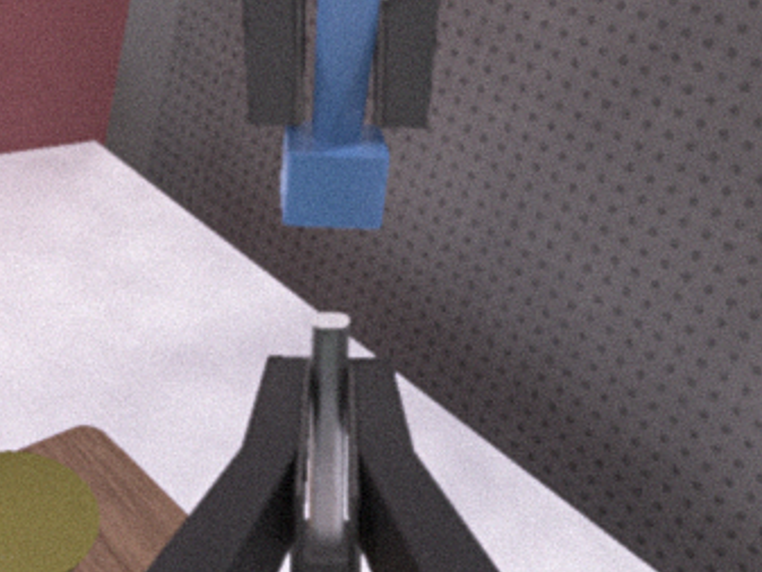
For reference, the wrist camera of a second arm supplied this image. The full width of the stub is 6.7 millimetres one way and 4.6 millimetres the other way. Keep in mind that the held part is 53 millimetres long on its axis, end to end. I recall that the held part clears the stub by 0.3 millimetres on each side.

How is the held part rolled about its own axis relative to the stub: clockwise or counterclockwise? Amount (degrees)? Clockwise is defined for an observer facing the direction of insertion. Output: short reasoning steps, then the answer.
Across its leading end, its midline runs from (281, 206) to (376, 210)
Matched to the stub, that would run from (281, 205) to (377, 212)
So it's rolled about 5° counterclockwise
Final answer: Counterclockwise, 5°
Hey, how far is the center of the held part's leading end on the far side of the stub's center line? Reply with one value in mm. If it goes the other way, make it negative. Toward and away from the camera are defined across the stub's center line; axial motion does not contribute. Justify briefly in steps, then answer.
Leading end at (329, 208), stub at (330, 320)
Gap along the axis ≈ 22.3 mm
Pushed straight on, it lands at (327, 325)
Its miss has a component of 5.3 px closer to the camera
Scale that way ≈ 3.36 px/mm
Offset = 5.3 / 3.36 = 1.6 mm
Final answer: -1.6
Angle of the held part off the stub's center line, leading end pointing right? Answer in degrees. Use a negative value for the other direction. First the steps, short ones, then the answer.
Leading end at (329, 208)
30 mm back along its center line: (346, 27)
If it were straight, that would be at (332, 27)
The difference has a component of 14.1 px right
At about 6.84 px/mm, that's 14.1 / 6.84 = 2.1 mm
Its back end leans asin(2.1 / 30) = 4° that way, so its leading end points left
Final answer: -4
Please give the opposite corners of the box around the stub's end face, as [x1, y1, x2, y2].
[310, 312, 349, 328]
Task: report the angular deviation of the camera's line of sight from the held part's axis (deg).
63°
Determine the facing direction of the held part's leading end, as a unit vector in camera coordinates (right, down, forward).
[-0.09, 0.90, 0.43]
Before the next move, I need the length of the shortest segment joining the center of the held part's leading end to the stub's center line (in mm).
1.6 mm
